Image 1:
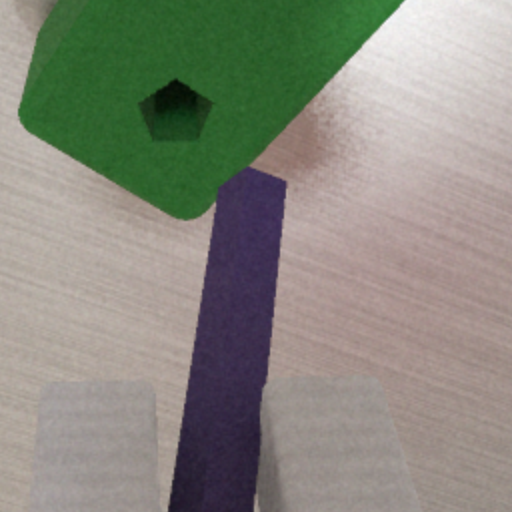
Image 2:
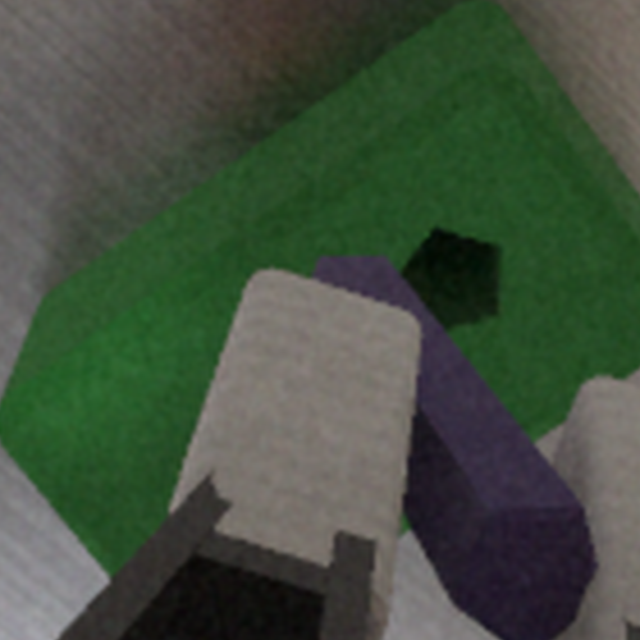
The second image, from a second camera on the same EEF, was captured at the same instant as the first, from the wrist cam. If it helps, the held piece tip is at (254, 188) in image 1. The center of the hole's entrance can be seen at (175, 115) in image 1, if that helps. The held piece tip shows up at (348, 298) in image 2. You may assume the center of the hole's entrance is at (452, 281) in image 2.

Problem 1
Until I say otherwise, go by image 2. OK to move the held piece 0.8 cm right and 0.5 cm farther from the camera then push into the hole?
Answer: Not yet. Tilt the held piece's rear end 11° left and 8° farther from the camera, pivoting on its tip. Twist it 14° clockwise, as seen from its rear end. Then make that move, and push it straight in.
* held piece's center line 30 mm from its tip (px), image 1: (224, 429)
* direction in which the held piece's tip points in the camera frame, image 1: [0.19, -0.83, 0.53]
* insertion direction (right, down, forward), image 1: [0.07, -0.71, 0.70]
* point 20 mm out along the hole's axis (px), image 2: (463, 400)
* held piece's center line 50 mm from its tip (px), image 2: (531, 574)
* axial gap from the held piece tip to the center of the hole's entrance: 1.3 cm
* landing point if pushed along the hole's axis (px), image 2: (350, 231)
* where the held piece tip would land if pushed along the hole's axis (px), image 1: (249, 126)
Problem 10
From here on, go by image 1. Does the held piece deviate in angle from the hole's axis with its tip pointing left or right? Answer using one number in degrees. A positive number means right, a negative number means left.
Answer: +8
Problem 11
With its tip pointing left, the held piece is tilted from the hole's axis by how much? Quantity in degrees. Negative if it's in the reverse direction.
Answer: -8
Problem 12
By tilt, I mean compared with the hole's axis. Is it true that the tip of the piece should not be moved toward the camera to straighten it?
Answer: Yes
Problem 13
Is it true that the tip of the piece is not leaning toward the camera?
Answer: No
